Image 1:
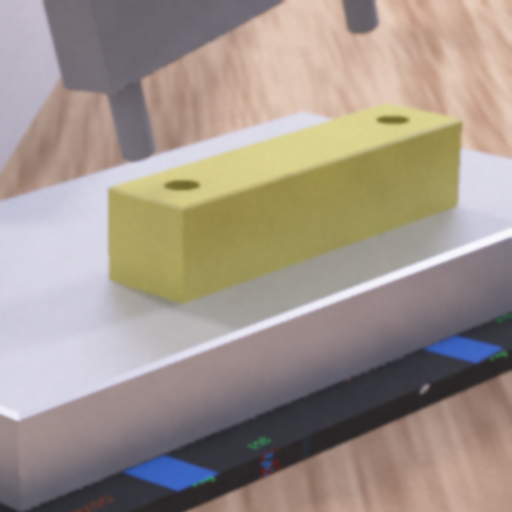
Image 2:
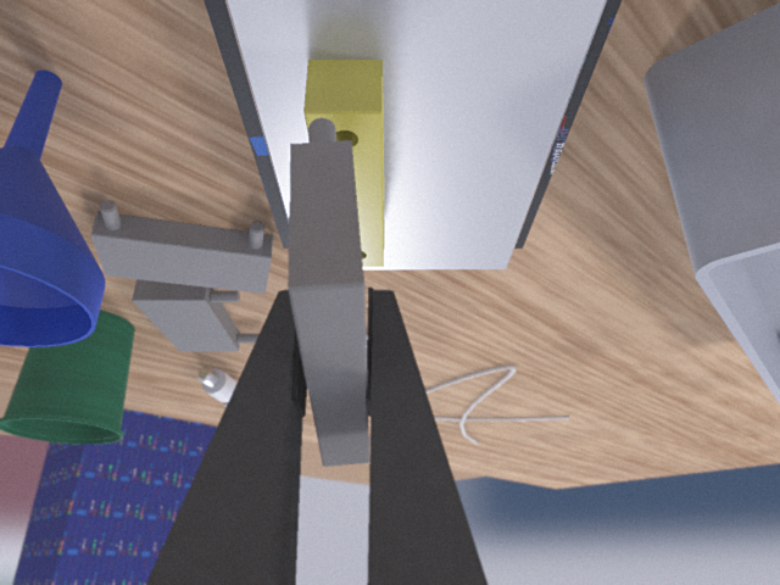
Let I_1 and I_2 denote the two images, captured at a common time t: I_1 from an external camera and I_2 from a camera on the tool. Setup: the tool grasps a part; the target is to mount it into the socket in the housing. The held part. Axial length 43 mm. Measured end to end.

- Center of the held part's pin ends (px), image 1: x=256, y=91
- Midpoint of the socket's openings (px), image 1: x=291, y=151
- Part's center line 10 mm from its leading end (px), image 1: x=242, y=26
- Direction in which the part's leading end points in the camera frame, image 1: [0.26, 0.87, 0.43]
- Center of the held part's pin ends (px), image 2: x=330, y=220
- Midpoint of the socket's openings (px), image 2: x=352, y=206
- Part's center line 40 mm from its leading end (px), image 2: x=338, y=384
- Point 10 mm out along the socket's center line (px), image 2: x=350, y=241
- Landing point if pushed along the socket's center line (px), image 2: x=332, y=174
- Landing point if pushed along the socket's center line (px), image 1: x=254, y=172
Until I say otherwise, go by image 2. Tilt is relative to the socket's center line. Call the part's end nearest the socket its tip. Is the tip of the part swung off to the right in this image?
No.
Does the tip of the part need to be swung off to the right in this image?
Yes.
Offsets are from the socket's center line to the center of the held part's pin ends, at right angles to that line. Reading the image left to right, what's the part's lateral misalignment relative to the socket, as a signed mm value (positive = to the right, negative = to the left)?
-4.8 mm
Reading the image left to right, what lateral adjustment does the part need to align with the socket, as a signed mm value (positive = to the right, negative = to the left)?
+4.8 mm
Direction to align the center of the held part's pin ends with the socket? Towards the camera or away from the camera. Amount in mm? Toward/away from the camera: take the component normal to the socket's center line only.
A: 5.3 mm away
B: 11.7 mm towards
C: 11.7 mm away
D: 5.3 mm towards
C
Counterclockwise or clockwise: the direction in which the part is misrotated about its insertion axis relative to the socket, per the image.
clockwise
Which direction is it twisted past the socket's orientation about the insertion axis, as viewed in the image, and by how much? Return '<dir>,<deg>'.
clockwise,2
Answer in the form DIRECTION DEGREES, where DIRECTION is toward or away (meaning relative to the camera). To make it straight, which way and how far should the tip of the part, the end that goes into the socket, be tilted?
toward 12
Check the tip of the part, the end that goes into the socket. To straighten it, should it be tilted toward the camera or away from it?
Toward the camera
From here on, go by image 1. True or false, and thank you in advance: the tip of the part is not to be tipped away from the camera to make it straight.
True
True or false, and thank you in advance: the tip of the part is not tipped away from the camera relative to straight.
False
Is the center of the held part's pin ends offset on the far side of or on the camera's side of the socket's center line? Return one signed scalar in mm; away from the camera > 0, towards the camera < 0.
-11.4
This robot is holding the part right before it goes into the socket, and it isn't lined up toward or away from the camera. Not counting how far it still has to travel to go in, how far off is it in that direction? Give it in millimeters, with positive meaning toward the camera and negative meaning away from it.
+11.4 mm
